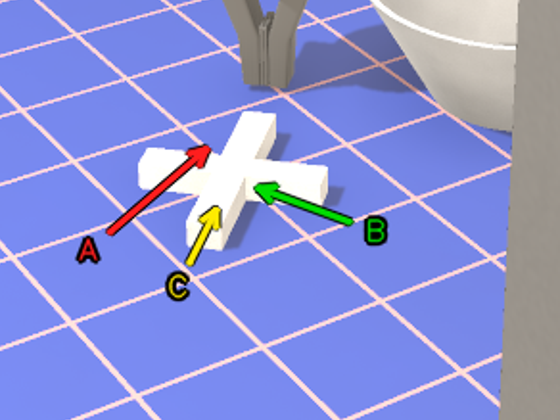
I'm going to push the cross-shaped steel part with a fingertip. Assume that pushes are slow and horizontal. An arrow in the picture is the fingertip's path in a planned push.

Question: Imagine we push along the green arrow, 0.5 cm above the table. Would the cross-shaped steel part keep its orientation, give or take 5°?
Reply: No.
